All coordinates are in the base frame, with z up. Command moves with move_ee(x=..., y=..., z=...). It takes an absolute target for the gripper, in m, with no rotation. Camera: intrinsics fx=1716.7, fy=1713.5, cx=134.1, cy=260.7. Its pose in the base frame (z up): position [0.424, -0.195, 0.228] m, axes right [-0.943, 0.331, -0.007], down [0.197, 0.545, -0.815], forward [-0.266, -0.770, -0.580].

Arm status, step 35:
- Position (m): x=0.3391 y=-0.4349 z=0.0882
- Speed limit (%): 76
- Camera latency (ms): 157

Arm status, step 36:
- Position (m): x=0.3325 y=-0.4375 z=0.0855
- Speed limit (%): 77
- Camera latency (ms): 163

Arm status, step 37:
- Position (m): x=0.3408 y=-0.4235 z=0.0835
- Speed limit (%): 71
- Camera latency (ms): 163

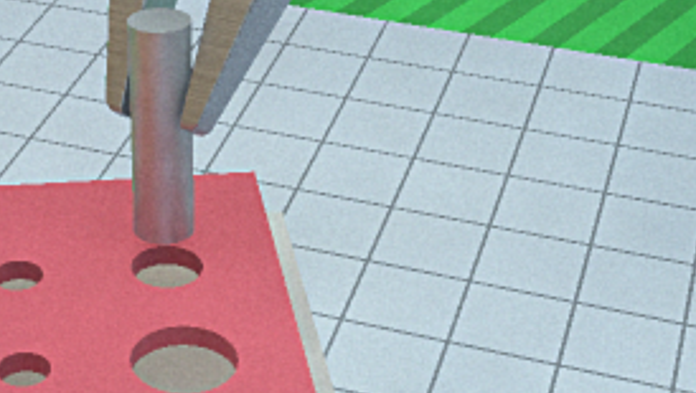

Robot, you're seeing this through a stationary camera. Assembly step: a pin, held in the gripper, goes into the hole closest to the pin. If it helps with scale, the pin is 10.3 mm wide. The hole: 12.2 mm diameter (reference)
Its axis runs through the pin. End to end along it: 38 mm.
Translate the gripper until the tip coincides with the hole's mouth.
move_ee(x=0.3423, y=-0.4178, z=0.0799)
